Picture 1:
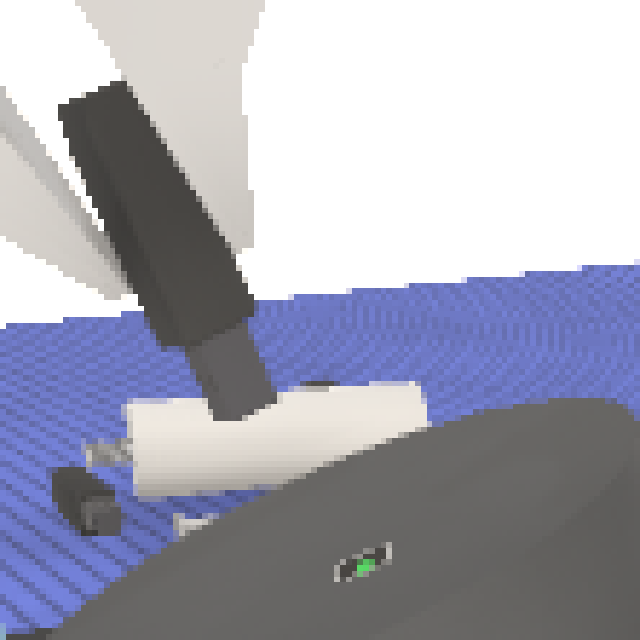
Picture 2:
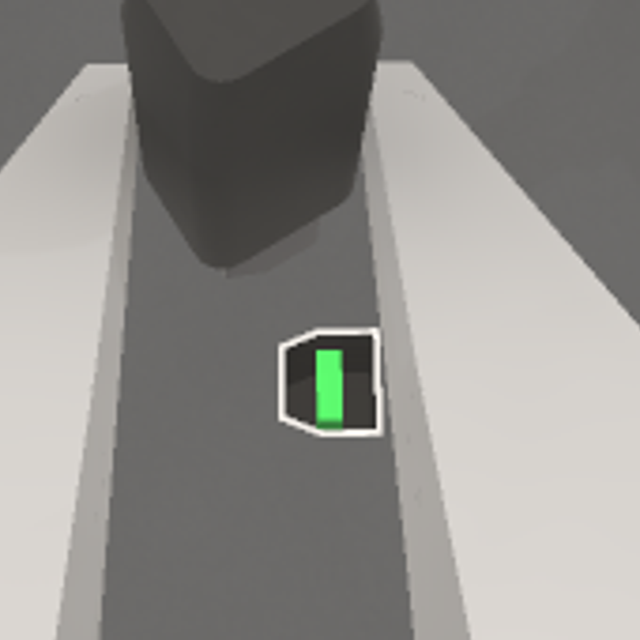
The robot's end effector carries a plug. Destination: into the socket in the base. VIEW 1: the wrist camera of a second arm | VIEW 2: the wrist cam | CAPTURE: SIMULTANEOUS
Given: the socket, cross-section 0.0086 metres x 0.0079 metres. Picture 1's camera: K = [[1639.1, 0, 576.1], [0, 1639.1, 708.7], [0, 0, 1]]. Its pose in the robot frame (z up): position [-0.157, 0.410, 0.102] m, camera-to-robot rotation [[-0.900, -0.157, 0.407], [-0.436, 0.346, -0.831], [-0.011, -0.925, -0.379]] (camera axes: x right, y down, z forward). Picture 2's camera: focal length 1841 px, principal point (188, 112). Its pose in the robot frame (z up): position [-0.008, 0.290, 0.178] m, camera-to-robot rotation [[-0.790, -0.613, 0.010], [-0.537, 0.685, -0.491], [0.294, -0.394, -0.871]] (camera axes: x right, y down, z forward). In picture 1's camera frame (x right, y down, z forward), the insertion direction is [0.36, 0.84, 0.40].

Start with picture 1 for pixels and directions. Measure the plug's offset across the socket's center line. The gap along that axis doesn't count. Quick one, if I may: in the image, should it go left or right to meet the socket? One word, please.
right
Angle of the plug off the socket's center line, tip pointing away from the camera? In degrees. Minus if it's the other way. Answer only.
4
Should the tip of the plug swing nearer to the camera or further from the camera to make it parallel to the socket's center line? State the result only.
Nearer
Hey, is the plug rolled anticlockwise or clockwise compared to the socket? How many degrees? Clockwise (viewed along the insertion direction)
Anticlockwise, 32°
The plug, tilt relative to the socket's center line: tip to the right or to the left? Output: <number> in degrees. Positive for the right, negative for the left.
-2
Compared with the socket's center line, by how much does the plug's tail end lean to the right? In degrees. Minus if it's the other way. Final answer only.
2
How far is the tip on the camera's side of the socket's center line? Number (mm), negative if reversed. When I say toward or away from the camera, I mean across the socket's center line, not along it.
-5.7
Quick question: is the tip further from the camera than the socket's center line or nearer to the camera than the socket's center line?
Further
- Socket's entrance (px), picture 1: (362, 563)
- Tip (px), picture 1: (245, 410)
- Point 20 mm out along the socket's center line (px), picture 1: (302, 436)
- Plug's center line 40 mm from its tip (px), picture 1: (119, 127)
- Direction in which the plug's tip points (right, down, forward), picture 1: [0.31, 0.83, 0.46]
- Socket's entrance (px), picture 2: (329, 381)
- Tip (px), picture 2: (247, 224)
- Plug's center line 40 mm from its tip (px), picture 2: (251, 12)
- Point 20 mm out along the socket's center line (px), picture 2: (331, 309)
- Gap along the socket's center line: 25.5 mm
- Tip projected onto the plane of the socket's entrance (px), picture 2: (257, 328)
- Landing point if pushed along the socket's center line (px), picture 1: (321, 570)
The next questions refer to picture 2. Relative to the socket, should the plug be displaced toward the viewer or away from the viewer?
Toward the viewer
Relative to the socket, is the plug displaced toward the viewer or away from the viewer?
Away from the viewer
